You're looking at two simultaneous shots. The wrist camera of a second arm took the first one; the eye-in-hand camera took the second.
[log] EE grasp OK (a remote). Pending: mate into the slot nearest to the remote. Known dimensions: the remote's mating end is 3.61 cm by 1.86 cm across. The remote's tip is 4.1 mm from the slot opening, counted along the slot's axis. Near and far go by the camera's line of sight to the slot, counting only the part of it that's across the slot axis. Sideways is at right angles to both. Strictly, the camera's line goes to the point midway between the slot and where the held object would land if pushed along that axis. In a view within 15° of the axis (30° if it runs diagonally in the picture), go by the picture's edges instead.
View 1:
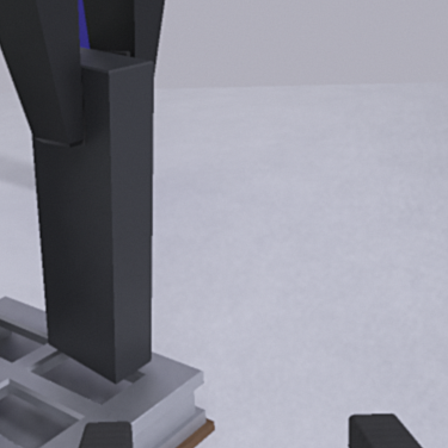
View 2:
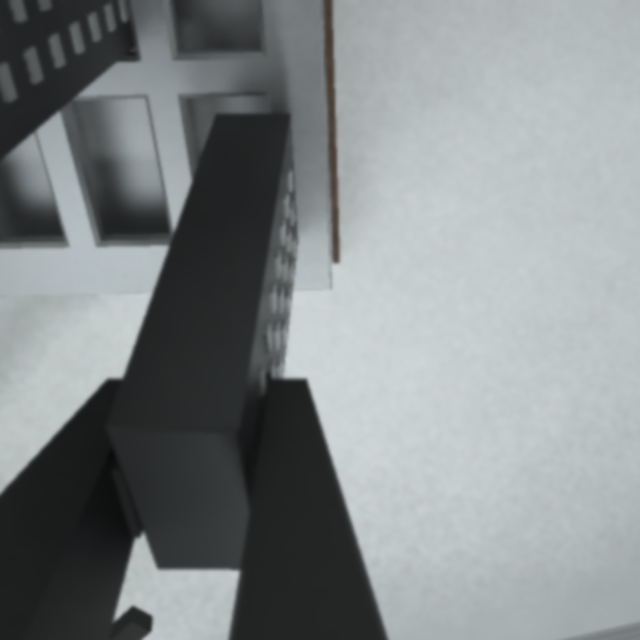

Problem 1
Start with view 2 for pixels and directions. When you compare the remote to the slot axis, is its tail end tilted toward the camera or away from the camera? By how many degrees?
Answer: 7 degrees away
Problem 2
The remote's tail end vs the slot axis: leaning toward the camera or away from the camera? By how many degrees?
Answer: 7 degrees away
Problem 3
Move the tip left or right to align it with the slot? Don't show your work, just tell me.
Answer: Left
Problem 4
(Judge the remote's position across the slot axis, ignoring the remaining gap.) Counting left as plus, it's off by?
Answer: -7 mm
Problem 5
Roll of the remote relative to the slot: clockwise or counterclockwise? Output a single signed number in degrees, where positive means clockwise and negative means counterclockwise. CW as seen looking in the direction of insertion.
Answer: +1
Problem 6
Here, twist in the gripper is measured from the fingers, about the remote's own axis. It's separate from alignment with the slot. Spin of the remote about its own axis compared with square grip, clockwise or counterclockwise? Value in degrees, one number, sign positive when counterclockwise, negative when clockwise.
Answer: 0
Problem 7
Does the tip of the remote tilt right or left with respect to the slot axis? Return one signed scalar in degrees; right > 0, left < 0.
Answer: -2
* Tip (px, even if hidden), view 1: [98, 353]
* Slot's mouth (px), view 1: [84, 371]
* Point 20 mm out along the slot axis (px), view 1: [77, 324]
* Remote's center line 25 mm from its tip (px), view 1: [96, 296]
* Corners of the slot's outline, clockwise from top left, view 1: [29, 368], [69, 345], [141, 374], [101, 402]
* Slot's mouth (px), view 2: [233, 173]
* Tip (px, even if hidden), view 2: [260, 181]
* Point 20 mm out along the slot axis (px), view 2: [223, 201]
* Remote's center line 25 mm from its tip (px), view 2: [250, 230]
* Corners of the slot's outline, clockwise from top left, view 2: [183, 99], [265, 97], [277, 239], [205, 240]
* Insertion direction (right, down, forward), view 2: [0.00, -0.62, 0.78]
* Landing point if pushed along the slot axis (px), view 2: [261, 175]
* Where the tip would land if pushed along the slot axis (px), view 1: [100, 363]
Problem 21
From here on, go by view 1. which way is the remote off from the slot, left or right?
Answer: right
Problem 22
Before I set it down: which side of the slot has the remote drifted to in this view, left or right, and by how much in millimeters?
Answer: Right, 6 millimeters
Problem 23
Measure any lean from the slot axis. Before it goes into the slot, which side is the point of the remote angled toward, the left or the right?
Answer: It's angled toward the left.
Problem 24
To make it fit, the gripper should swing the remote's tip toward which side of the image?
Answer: Right
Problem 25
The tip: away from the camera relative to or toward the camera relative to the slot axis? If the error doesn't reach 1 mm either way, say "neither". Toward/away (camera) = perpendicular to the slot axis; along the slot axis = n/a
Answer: Away
